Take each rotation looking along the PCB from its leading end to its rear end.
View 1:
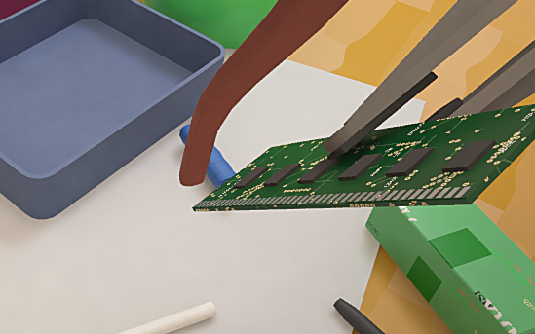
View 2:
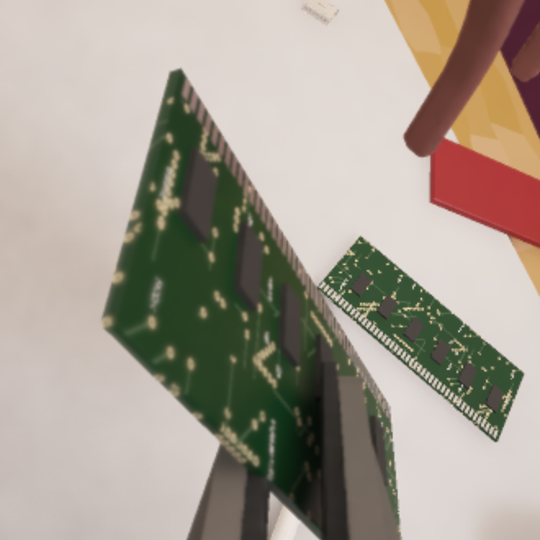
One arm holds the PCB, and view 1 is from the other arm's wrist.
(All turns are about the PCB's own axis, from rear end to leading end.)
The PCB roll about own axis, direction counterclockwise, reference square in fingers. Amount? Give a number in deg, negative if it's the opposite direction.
-22
